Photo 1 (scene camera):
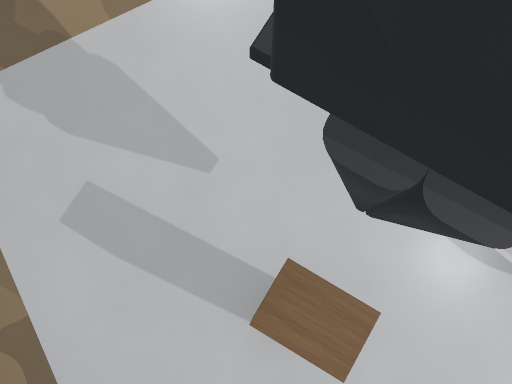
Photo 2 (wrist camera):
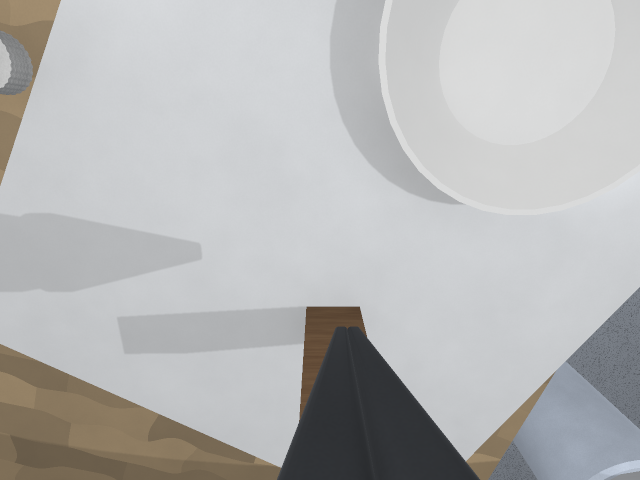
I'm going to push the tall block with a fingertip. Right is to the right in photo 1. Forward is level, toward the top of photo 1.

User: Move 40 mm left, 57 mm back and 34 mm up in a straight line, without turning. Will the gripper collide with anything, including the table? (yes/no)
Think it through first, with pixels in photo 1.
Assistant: Path of the gripper's tip: (369, 203) to (269, 366)
Height above the table: 89 mm to 123 mm
After 34 mm, a finger hits the tall block at (311, 272).
Answer: yes
